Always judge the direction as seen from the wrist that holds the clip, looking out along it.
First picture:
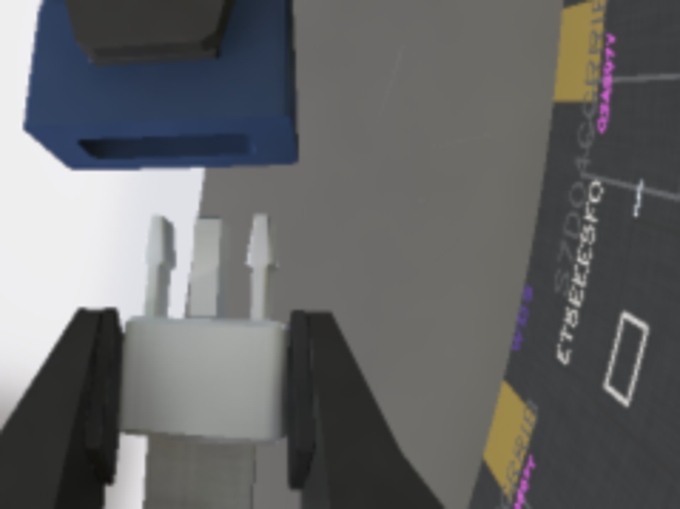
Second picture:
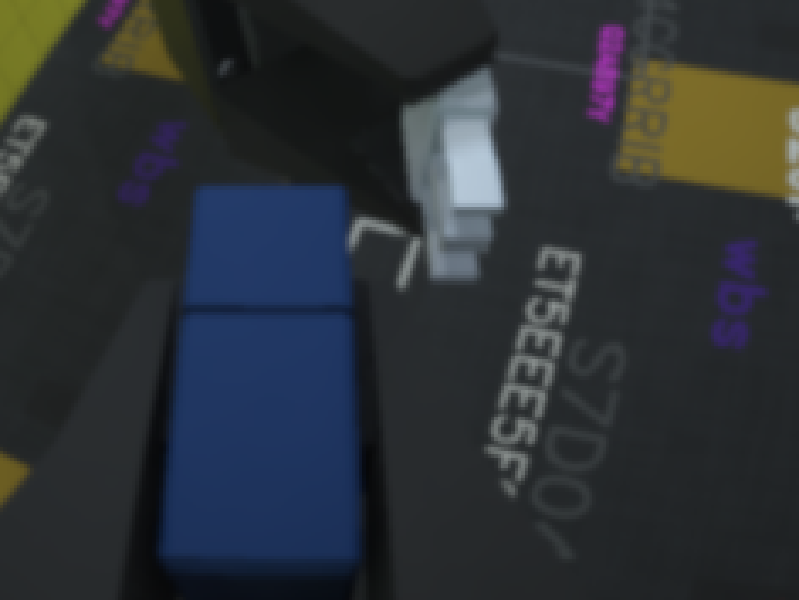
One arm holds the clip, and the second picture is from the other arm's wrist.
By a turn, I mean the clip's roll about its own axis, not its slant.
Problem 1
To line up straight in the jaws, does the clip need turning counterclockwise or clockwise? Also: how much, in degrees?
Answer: Clockwise, 12°
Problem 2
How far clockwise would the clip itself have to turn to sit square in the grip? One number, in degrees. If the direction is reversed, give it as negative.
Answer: 12
